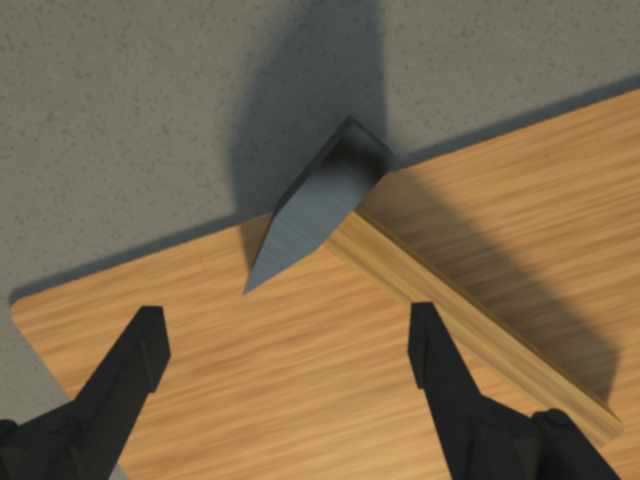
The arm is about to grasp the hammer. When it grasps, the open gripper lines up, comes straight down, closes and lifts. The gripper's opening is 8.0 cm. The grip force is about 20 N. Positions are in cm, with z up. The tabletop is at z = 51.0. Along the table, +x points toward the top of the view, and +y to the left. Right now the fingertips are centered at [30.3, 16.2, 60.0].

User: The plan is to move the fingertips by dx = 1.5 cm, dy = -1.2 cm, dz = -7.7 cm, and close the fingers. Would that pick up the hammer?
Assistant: Yes.

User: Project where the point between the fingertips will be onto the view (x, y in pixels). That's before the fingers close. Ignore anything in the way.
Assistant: [321, 207]

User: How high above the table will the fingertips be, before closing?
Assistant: 1.3 cm

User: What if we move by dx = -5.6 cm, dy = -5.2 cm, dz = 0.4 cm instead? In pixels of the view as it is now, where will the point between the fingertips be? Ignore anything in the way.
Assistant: [431, 458]

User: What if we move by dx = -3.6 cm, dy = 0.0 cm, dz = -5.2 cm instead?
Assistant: [296, 330]

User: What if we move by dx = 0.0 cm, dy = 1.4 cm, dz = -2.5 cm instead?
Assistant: [255, 291]

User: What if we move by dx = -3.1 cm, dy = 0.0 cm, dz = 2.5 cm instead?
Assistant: [287, 458]

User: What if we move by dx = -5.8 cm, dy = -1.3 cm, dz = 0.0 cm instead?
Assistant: [325, 456]

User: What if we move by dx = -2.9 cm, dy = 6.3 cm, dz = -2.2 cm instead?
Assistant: [136, 358]

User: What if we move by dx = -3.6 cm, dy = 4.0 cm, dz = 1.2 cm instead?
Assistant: [171, 439]

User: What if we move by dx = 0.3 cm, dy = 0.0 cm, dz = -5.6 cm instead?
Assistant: [294, 249]
